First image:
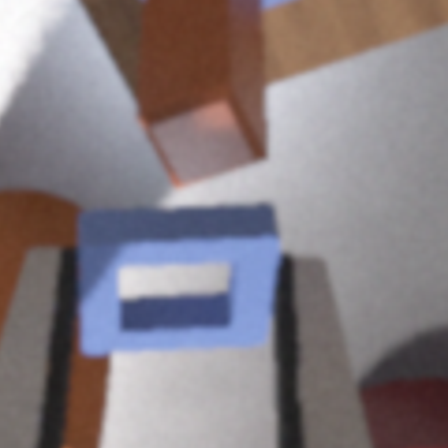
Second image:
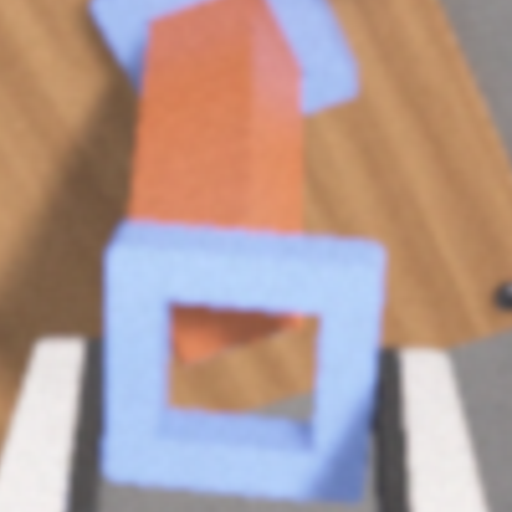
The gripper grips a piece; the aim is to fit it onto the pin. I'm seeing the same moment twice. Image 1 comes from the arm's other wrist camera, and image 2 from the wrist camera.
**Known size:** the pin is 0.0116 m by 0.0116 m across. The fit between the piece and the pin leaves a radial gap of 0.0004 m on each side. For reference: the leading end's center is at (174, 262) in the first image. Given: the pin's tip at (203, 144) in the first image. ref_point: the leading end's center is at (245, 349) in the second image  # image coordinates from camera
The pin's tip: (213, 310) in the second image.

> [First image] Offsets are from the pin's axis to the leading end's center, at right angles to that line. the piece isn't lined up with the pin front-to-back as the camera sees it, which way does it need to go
forward, toward the camera
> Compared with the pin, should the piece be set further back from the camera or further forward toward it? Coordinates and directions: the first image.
Further forward
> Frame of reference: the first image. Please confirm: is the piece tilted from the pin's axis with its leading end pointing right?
no
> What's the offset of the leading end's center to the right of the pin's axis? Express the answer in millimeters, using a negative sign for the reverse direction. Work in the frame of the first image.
-2.9
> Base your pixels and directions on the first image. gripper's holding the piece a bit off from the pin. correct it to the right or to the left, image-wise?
to the right
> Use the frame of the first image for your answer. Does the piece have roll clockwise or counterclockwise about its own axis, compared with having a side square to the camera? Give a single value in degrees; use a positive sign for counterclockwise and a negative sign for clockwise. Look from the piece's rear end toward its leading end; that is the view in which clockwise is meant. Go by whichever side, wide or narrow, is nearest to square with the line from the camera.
-5
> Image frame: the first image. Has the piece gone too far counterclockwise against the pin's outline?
No
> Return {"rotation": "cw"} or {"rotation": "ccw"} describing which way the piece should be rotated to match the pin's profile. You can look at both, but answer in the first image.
{"rotation": "ccw"}
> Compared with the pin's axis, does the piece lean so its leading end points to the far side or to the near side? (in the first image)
near side
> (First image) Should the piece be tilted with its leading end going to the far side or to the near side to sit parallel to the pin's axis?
far side
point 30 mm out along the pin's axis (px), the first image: (200, 328)
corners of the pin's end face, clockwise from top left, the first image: (149, 127), (224, 101), (255, 161), (182, 185)
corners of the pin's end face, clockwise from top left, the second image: (143, 288), (240, 256), (282, 332), (187, 362)
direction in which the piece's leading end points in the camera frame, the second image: [0.14, -0.45, 0.88]
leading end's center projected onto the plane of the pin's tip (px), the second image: (248, 250)
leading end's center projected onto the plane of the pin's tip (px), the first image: (176, 190)
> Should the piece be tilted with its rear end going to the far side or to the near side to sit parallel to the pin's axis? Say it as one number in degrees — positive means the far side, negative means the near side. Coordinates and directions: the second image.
13
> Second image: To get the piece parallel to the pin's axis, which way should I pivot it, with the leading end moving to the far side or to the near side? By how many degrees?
near side, 13°
